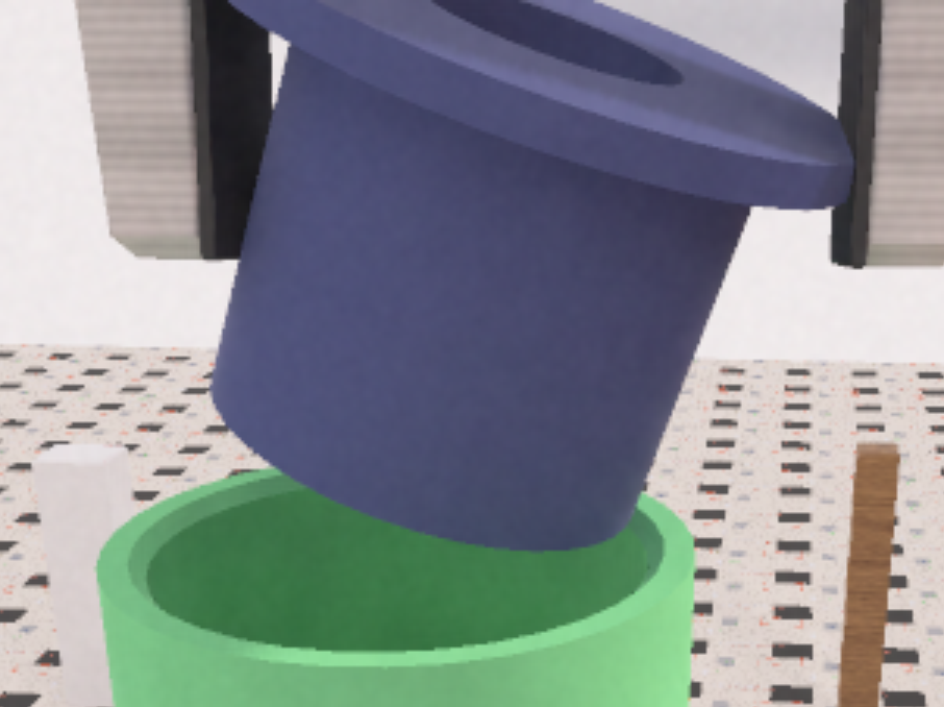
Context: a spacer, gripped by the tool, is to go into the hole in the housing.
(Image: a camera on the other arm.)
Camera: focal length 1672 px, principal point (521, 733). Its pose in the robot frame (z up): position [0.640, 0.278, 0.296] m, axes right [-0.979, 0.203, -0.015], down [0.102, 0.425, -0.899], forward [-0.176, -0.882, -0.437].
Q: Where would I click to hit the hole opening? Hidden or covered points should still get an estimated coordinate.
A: (398, 543)
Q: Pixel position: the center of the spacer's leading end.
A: (427, 438)
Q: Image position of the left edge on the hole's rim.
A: (146, 551)
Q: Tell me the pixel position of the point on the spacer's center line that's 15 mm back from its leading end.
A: (513, 161)
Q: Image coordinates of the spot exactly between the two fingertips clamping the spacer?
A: (538, 261)
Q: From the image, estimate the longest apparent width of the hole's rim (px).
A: 500 px
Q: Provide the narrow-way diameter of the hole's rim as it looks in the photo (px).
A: 178 px
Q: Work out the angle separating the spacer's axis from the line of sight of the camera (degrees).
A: 68°
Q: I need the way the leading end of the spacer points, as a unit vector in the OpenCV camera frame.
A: [-0.31, 0.81, 0.50]
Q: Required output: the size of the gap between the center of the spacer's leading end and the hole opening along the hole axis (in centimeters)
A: 0.4 cm
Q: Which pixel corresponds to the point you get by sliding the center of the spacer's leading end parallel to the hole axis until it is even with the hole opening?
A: (429, 508)
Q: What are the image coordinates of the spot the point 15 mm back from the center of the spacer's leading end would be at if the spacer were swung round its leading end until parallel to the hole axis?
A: (417, 140)
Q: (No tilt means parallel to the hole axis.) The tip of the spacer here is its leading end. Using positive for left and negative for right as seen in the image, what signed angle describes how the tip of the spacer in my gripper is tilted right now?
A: 18°
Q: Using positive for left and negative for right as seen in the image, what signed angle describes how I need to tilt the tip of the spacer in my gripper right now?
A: -18°
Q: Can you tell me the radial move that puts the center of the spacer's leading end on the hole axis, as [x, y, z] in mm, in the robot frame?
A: [2.4, 4.9, -0.1]
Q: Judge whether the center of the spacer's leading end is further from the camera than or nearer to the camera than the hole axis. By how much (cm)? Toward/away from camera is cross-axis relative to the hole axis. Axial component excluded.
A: further, 0.5 cm
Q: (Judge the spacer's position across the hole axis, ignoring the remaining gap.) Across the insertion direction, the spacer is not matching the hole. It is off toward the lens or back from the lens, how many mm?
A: Back from the lens, 5 mm.
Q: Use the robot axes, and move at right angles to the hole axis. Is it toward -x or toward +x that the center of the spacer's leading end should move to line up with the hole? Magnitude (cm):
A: +x, 0.2 cm
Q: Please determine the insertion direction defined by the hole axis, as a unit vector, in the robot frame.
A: [0.00, -0.02, -1.00]
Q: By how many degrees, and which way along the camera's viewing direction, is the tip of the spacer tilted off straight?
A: 6° away from the camera
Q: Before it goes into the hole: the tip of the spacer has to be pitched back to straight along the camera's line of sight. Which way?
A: Toward the lens
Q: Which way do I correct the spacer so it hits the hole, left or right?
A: left
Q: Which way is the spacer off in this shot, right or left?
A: It's off to the right.
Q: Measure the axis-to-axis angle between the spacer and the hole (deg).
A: 19°
